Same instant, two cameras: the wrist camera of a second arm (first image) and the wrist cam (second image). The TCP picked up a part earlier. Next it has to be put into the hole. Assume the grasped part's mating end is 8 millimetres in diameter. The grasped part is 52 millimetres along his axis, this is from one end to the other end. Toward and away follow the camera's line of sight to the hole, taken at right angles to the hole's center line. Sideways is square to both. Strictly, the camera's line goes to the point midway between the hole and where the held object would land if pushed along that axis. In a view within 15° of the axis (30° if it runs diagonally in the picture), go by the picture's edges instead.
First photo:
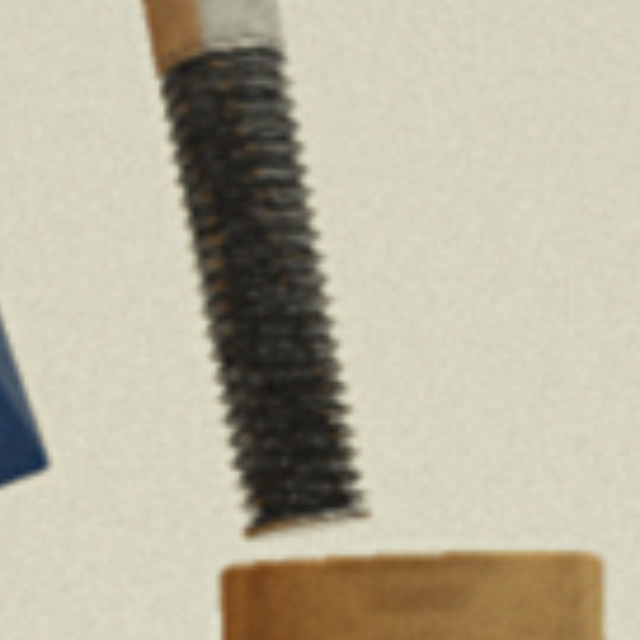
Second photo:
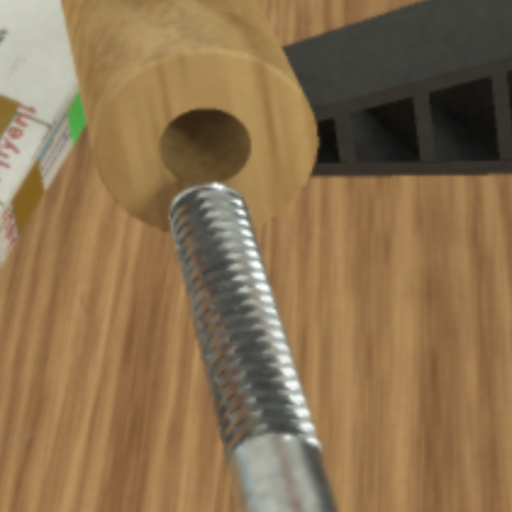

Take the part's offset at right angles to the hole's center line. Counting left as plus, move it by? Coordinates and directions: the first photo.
-5.8 mm

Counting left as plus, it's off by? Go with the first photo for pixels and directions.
5.8 mm

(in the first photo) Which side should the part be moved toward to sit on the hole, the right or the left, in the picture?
right

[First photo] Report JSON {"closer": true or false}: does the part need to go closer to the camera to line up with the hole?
{"closer": true}

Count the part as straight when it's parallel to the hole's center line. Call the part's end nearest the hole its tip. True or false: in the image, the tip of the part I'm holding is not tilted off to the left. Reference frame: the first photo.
True
